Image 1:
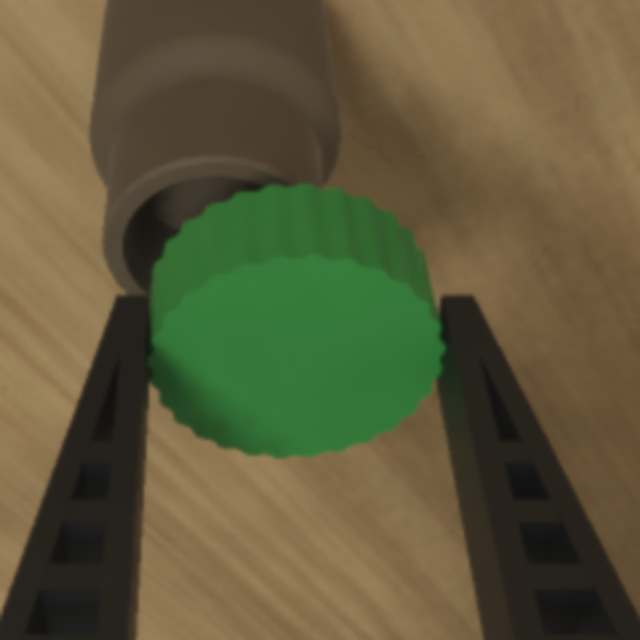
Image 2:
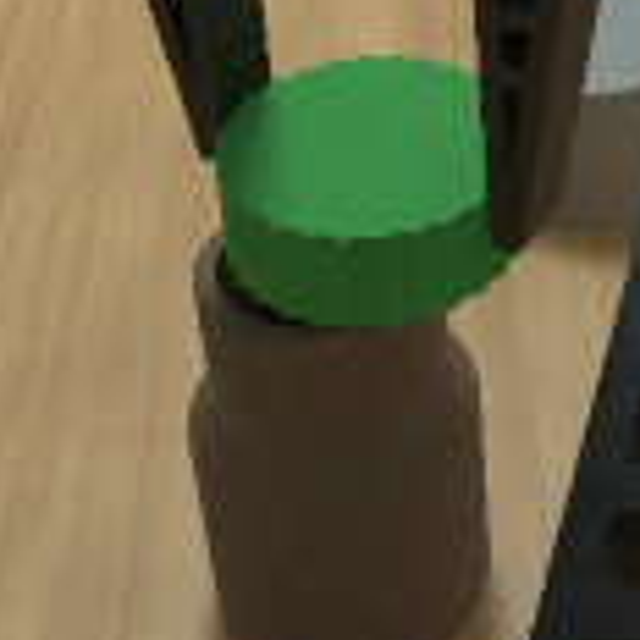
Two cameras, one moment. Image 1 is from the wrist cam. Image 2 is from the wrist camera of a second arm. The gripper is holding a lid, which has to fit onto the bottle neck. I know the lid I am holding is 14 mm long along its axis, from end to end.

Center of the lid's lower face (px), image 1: [289, 293]
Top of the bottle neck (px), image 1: [215, 250]
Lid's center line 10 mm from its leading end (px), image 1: [293, 344]
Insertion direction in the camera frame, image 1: [0.00, -0.69, 0.72]
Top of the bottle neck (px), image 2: [318, 258]
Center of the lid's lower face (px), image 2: [378, 226]
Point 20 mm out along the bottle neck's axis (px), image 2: [303, 139]
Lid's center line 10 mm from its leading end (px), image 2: [373, 165]
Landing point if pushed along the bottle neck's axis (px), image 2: [383, 279]
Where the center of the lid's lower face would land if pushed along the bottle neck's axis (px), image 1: [286, 250]
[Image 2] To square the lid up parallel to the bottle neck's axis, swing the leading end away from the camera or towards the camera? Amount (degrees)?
0°
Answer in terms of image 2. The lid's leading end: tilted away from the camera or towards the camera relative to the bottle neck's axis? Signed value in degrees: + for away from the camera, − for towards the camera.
0
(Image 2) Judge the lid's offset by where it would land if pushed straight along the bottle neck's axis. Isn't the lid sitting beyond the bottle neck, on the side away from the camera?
No
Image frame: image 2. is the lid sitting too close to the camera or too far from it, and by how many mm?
too close to the camera, 6 mm
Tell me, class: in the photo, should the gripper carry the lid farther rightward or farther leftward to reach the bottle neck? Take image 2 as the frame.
It should carry it farther leftward.
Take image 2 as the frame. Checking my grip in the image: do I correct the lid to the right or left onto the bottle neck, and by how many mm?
Left, 8 mm
